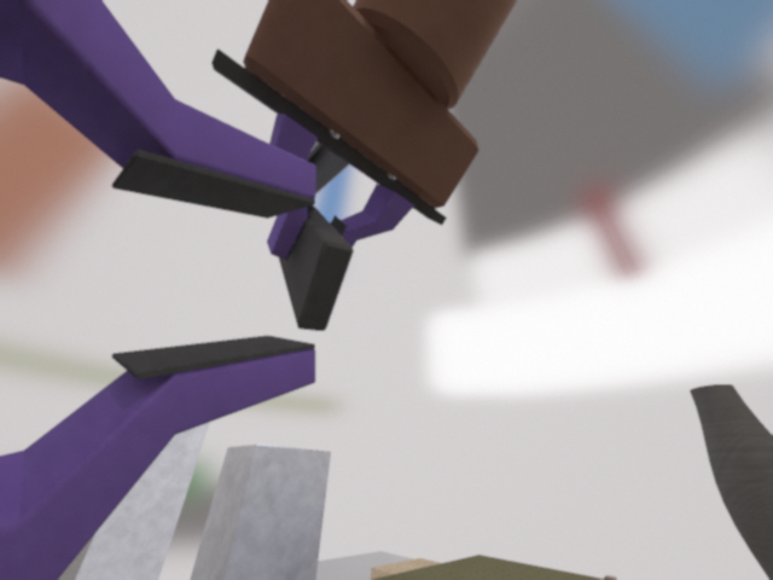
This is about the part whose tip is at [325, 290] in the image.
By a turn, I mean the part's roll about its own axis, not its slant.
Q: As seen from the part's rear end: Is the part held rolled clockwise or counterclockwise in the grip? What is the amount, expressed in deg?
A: 11° clockwise

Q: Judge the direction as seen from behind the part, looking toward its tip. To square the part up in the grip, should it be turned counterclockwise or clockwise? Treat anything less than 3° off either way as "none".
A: Counterclockwise

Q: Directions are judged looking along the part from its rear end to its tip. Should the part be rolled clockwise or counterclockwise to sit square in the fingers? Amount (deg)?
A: 11° counterclockwise
